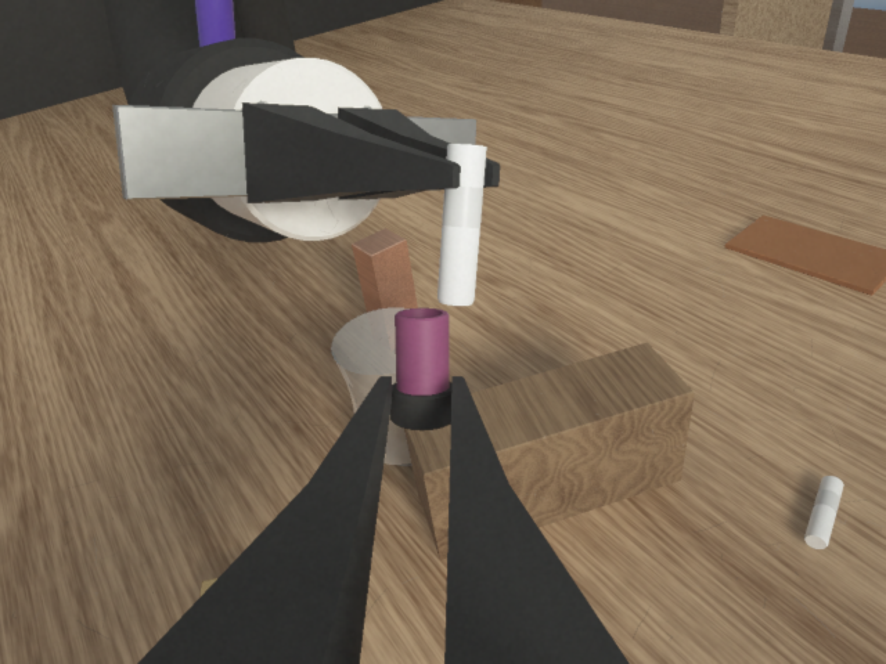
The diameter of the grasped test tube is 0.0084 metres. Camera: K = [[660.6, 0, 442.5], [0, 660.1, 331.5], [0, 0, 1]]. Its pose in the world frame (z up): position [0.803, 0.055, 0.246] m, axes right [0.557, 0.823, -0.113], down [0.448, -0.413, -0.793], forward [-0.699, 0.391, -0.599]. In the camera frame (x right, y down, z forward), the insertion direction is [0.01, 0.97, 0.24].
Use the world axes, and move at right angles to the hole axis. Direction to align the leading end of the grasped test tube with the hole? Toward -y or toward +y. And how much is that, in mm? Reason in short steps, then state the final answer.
Move to the right ≈ -7.4 mm, along [0.55, 0.83, -0.11]
Move away from the viewer ≈ -9.1 mm, along [-0.79, 0.47, -0.39]
y: -7.4 × 0.83 + -9.1 × 0.47 = -10.4 mm
Answer: -y, 10.4 mm
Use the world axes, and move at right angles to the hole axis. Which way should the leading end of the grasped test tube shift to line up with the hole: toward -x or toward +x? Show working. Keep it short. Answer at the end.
Move to the right ≈ -7.4 mm, along [0.55, 0.83, -0.11]
Move away from the viewer ≈ -9.1 mm, along [-0.79, 0.47, -0.39]
x: -7.4 × 0.55 + -9.1 × -0.79 = 3.1 mm
Answer: +x
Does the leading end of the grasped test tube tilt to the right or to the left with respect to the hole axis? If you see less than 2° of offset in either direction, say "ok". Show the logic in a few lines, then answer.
Leading end at (455, 302)
30 mm back along its center line: (465, 166)
If it were straight, that would be at (455, 166)
The difference has a component of 10.6 px to the right
At about 4.62 px/mm, that's 10.6 / 4.62 = 2.3 mm
Its back end leans asin(2.3 / 30) = 4° that way, so its leading end points to the left
Answer: Left
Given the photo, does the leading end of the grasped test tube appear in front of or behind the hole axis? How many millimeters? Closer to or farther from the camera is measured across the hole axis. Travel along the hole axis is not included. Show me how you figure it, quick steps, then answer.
Leading end at (455, 302), hole at (421, 313)
Gap along the axis ≈ 0.4 mm
Pushed straight in, it lands at (455, 304)
Its miss has a component of 8.4 px away from the viewer
Scale that way ≈ 0.92 px/mm
Offset = 8.4 / 0.92 = 9.1 mm
Answer: Behind, 9.1 mm
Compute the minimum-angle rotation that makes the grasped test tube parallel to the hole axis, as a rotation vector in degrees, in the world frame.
[4, -1, 2]
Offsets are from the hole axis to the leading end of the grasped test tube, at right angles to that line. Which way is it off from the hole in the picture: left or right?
Right
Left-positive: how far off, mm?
-7.4 mm
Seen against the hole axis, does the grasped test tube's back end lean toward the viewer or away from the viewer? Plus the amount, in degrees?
Away, 1°
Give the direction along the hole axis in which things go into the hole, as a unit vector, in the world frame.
[0.27, -0.30, -0.91]
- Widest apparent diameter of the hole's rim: 42 px
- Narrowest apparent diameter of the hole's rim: 9 px
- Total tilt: 5°
